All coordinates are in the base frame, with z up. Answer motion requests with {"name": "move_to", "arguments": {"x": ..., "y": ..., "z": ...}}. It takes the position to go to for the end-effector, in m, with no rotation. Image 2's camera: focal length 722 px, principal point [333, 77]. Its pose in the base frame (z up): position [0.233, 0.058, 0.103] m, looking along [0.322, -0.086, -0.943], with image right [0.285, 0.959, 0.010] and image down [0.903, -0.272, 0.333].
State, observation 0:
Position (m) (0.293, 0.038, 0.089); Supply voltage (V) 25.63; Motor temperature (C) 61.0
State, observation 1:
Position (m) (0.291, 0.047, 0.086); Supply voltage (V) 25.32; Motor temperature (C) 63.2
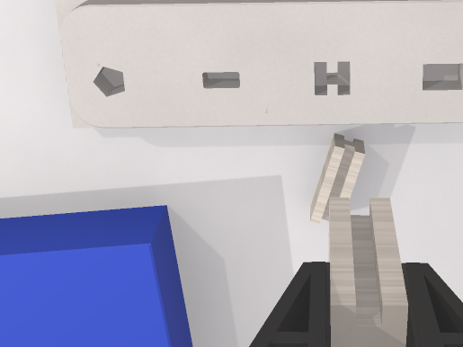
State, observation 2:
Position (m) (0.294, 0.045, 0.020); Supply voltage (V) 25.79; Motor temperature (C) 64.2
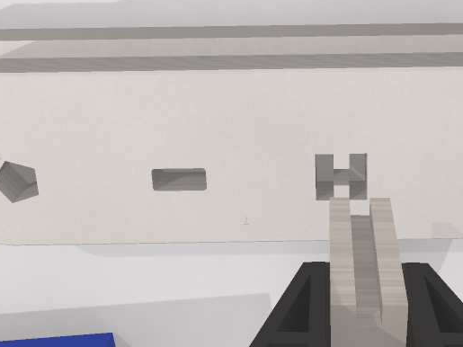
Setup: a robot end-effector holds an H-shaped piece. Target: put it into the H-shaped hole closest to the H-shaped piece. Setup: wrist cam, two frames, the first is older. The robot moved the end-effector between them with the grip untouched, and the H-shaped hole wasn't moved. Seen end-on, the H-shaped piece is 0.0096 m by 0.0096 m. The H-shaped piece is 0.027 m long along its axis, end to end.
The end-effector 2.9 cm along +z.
{"name": "move_to", "arguments": {"x": 0.294, "y": 0.045, "z": 0.049}}

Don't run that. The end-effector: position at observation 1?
(0.291, 0.047, 0.086)
